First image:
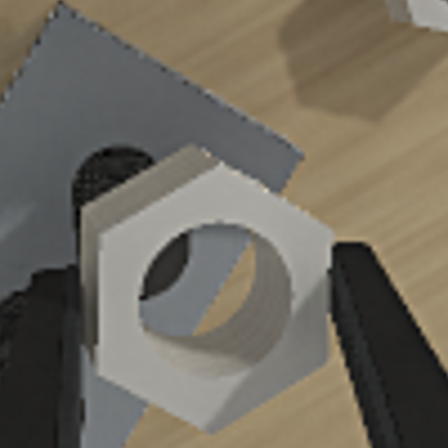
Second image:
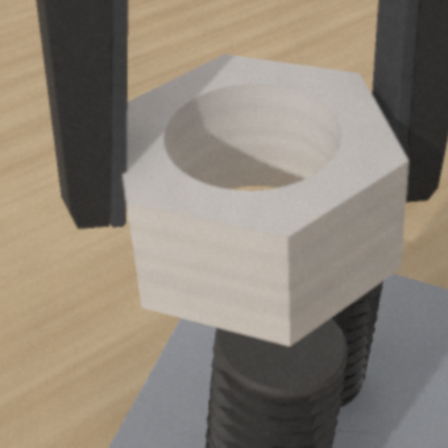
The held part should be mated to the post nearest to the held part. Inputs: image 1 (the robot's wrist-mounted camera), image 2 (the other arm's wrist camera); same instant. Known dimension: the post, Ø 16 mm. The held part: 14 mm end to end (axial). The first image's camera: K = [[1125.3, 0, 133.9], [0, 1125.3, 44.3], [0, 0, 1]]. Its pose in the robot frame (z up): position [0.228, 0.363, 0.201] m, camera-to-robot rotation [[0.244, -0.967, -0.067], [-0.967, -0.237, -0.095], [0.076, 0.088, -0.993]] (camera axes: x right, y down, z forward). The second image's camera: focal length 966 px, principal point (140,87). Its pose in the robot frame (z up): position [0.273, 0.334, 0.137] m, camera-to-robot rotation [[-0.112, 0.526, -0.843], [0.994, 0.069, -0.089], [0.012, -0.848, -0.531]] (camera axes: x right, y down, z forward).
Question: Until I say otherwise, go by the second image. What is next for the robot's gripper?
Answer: Swing the held part's back end 6° right and 3° away from the camera, pivoting on its leading end. Move the held part 4 mm right and 4 mm away from the camera. Then slide it straight on.
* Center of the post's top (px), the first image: (134,246)
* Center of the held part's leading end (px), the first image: (186,266)
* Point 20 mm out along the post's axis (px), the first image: (147,291)
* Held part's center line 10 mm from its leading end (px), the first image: (208,291)
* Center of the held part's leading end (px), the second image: (256,238)
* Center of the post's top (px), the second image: (280,340)
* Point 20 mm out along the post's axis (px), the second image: (297,204)
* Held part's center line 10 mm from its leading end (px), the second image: (252,162)
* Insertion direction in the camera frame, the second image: [-0.01, 0.85, 0.53]
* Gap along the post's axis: 18 mm
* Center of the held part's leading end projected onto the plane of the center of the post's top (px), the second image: (244,358)
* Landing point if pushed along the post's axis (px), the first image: (170,229)
